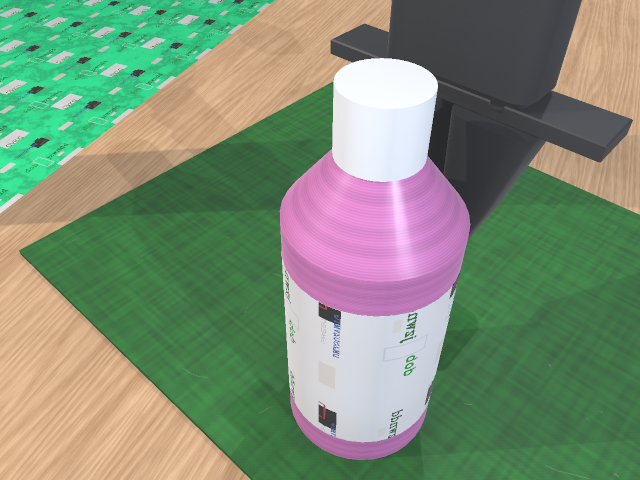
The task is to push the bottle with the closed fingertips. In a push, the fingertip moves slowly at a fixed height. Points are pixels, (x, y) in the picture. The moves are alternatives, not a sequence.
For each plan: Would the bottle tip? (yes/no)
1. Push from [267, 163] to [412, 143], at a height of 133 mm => yes
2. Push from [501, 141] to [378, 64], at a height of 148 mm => yes
